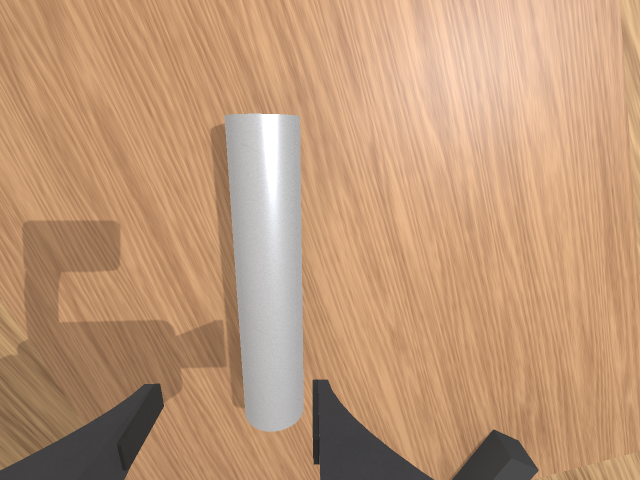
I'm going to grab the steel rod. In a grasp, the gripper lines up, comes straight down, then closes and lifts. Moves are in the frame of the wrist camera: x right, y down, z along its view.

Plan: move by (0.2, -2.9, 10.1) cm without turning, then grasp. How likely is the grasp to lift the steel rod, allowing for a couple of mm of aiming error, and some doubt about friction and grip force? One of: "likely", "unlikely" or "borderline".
borderline
